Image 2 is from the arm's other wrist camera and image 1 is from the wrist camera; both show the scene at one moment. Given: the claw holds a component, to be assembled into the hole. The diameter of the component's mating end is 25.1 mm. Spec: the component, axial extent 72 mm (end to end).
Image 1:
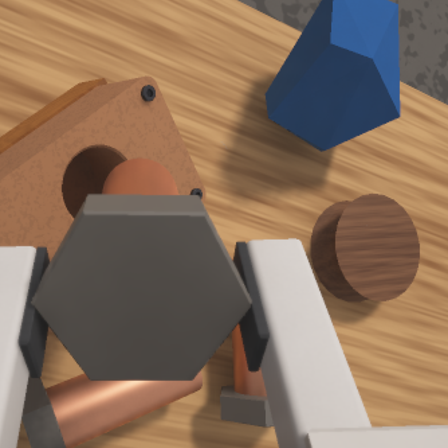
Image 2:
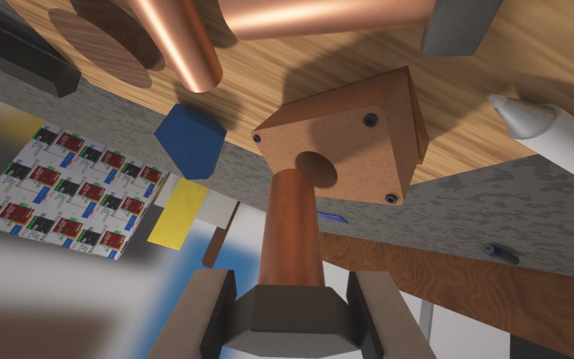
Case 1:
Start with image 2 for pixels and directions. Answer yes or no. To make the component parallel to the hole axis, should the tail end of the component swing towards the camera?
No

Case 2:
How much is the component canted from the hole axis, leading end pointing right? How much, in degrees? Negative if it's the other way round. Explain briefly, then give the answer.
Leading end at (291, 185)
50 mm back along its center line: (291, 274)
If it were straight, that would be at (231, 261)
The difference has a component of 53.1 px right
At about 2.43 px/mm, that's 53.1 / 2.43 = 21.9 mm
Its tail end leans asin(21.9 / 50) = 26° that way, so its leading end points left
=> -26

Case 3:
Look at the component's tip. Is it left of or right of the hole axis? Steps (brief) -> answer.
Leading end at (291, 185), hole at (315, 171)
Gap along the axis ≈ 18.1 mm
Pushed straight in, it lands at (307, 166)
Its miss has a component of 9.1 px left
Scale that way ≈ 1.63 px/mm
Offset = 9.1 / 1.63 = 5.6 mm
=> Left
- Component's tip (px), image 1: (140, 195)
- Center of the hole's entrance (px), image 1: (100, 188)
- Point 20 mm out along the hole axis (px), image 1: (128, 193)
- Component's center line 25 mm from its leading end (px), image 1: (140, 221)
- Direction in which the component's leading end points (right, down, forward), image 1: [-0.01, -0.44, 0.90]
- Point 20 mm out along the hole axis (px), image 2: (298, 193)
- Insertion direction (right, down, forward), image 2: [0.55, -0.65, 0.52]
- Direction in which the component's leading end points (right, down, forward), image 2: [0.02, -0.66, 0.75]
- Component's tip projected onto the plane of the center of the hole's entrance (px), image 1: (113, 191)
